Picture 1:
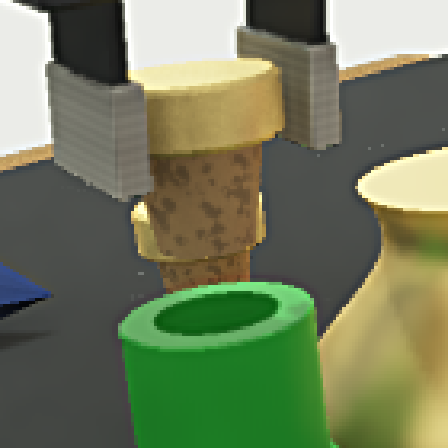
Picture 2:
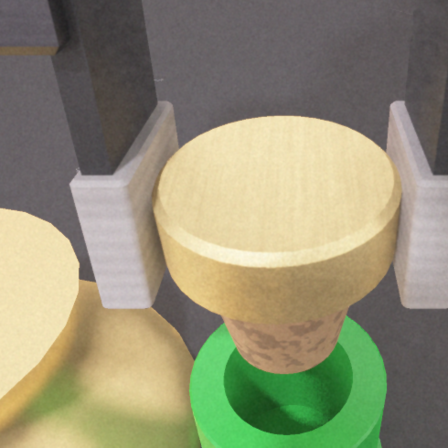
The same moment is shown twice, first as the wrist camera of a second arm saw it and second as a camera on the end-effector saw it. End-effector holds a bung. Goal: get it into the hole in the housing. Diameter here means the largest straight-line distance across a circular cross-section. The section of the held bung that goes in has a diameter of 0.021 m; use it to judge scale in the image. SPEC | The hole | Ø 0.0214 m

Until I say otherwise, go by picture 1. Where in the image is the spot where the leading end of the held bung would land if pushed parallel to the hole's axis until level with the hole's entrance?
(216, 312)

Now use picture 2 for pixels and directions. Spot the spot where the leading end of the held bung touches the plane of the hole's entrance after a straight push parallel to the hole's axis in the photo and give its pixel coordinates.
(288, 373)

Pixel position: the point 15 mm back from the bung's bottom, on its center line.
(282, 257)

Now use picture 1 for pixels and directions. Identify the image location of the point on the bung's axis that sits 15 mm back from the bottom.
(197, 155)

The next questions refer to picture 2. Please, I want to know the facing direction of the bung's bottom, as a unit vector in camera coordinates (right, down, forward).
[0.01, 0.77, 0.64]

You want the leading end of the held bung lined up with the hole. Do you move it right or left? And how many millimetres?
0 mm

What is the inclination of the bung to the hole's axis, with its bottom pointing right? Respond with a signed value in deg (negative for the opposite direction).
1

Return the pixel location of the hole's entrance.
(288, 373)

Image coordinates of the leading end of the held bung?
(286, 328)

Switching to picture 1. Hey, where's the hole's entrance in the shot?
(216, 312)

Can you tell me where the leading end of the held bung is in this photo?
(207, 244)

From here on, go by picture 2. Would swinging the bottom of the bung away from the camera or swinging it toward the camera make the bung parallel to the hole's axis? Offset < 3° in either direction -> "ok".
ok

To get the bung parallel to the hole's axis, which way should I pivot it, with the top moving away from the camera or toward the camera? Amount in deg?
1° toward

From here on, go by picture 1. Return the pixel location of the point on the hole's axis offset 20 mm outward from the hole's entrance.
(201, 196)

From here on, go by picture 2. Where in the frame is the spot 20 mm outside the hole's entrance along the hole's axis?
(284, 292)

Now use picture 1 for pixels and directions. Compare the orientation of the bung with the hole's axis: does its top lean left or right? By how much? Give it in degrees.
1° right
